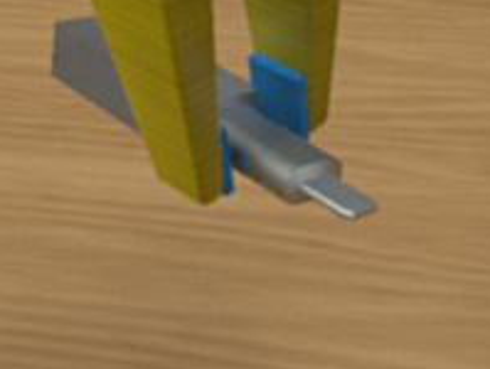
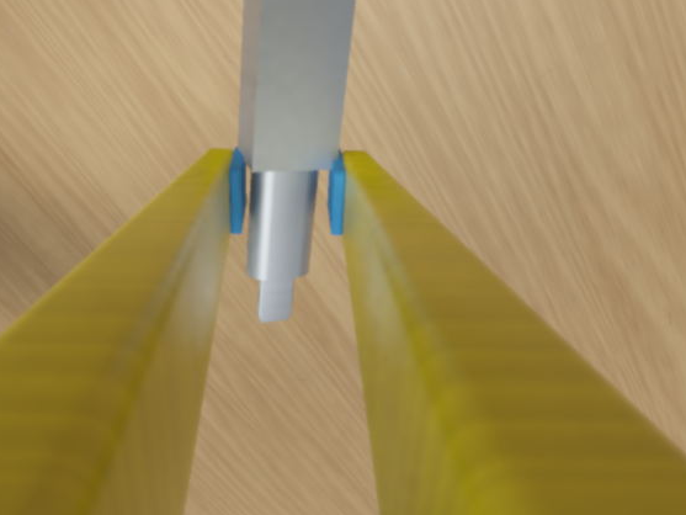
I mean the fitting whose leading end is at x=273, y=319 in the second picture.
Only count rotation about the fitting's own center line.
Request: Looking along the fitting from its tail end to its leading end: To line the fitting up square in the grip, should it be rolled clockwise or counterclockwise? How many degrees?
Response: Clockwise, 18°
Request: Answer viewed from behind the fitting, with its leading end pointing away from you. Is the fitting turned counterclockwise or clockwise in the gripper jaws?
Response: Counterclockwise
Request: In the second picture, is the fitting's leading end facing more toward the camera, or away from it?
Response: Away
